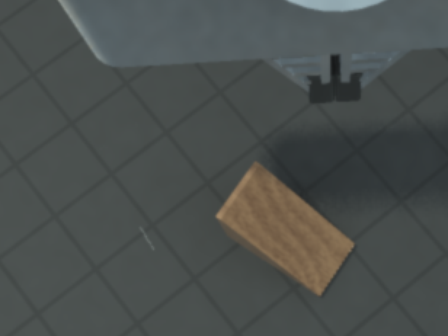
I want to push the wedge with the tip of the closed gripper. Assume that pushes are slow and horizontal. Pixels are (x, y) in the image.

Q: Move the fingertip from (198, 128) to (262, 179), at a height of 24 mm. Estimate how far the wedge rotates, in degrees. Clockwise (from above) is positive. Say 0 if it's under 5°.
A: 26
